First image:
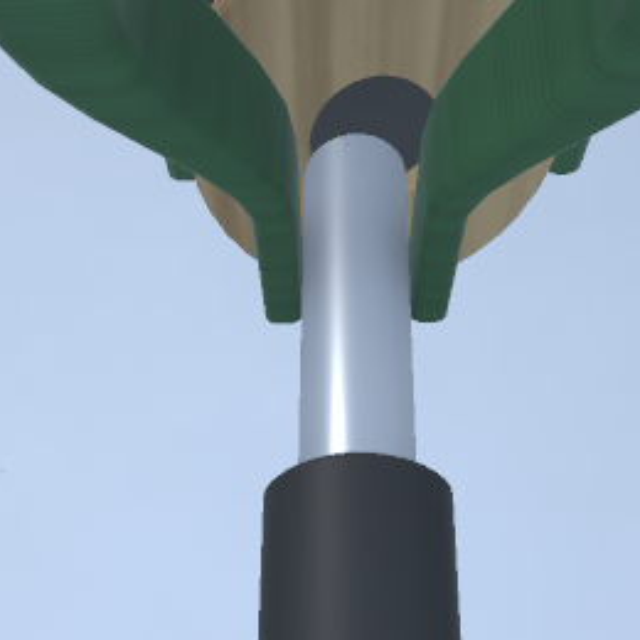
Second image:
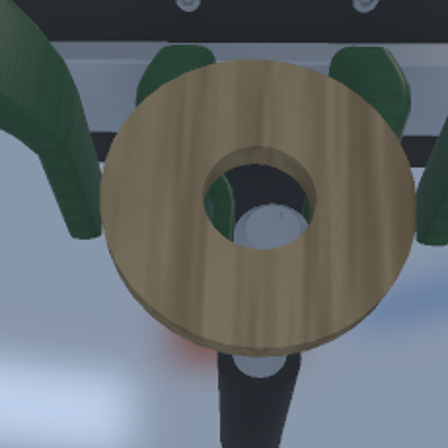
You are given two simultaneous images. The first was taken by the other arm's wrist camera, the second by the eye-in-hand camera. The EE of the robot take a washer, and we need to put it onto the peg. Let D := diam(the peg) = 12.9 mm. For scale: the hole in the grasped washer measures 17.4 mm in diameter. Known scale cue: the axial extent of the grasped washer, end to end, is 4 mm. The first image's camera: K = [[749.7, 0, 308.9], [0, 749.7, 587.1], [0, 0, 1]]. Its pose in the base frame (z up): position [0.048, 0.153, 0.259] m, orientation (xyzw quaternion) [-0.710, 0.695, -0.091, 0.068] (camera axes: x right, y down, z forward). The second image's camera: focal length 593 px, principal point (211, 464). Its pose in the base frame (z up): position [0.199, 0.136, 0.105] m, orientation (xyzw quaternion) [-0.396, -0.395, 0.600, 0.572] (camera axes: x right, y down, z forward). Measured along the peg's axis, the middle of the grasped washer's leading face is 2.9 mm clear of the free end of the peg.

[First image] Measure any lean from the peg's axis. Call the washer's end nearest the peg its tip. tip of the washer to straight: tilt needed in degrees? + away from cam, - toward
+5°

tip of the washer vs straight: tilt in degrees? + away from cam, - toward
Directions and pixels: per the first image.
-5°

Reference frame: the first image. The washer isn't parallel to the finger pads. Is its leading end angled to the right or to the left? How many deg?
right, 4°

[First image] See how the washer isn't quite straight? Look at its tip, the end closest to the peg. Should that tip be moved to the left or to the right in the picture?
Left

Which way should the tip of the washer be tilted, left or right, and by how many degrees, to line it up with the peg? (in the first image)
Left, 4 degrees

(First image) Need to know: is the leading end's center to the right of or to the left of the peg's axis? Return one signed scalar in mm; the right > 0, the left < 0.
+2.8

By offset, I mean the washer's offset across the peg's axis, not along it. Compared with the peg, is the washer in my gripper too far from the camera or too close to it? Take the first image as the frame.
It's too close to the camera.

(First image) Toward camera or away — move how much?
0.6 mm away from the camera.
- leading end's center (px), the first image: (376, 145)
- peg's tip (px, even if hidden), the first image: (354, 167)
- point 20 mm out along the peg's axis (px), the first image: (353, 57)
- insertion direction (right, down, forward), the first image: [-0.01, 0.94, -0.33]
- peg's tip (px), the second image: (273, 228)
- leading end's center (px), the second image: (256, 212)
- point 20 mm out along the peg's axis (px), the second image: (283, 129)
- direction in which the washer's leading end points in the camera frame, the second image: [-0.03, 0.17, 0.98]
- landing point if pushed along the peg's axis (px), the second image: (256, 224)
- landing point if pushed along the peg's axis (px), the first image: (376, 162)

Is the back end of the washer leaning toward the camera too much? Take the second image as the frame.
Yes

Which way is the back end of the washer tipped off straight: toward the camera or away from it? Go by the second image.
The back end is tipped toward the camera.
